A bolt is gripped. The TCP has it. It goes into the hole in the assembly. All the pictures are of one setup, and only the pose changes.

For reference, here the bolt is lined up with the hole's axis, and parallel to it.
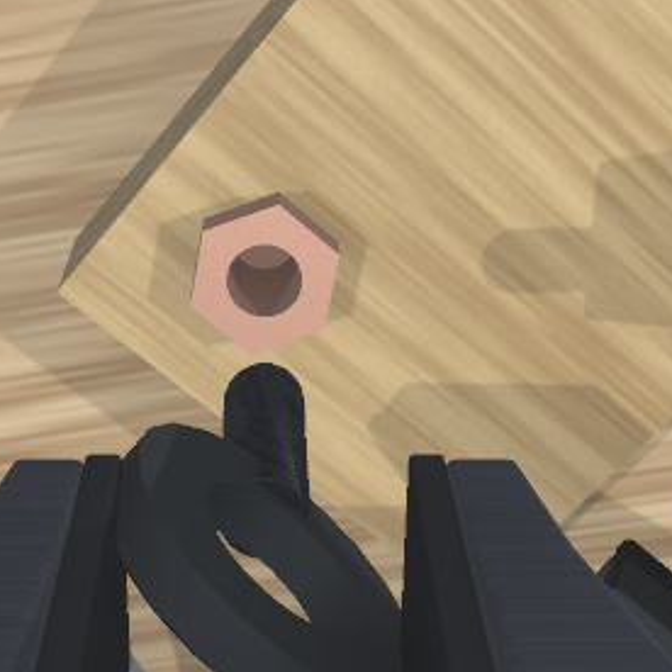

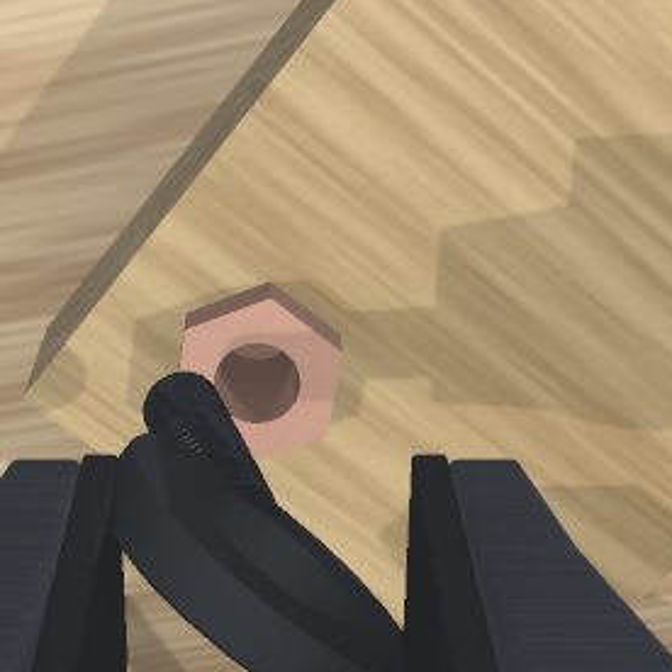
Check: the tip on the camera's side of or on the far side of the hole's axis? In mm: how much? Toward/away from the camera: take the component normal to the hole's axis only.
0.5 mm to the camera's side
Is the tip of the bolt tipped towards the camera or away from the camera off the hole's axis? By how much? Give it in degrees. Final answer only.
2° away
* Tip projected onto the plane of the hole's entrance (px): (185, 373)
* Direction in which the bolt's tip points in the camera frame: [-0.22, -0.44, 0.87]
